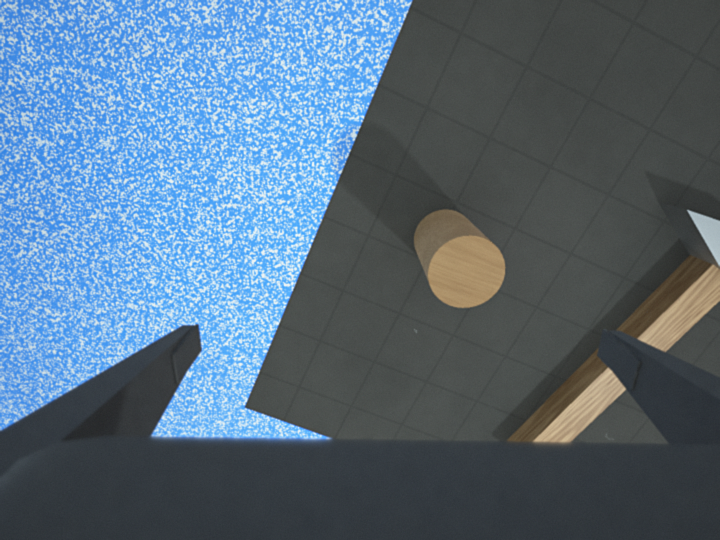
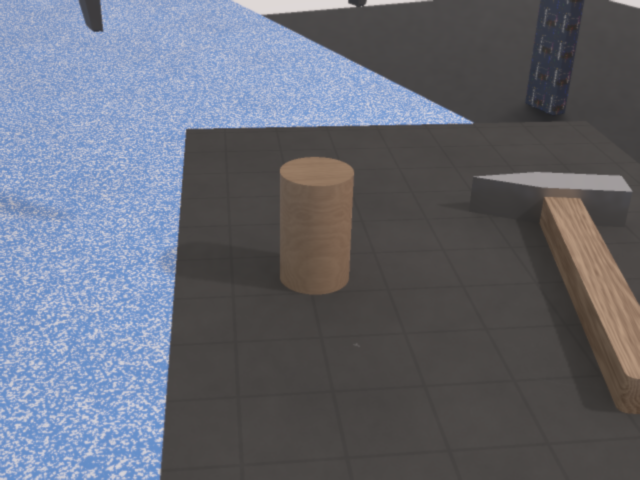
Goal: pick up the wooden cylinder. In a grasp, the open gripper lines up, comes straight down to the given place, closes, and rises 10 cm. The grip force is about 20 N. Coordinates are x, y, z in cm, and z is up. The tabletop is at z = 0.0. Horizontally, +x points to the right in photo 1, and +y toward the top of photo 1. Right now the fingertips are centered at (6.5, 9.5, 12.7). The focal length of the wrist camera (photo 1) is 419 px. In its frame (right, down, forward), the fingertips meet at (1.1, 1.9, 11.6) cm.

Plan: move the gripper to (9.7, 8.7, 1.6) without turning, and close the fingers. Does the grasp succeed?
Yes.

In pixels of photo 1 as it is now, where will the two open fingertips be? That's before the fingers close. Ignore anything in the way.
(339, 249) and (545, 251)
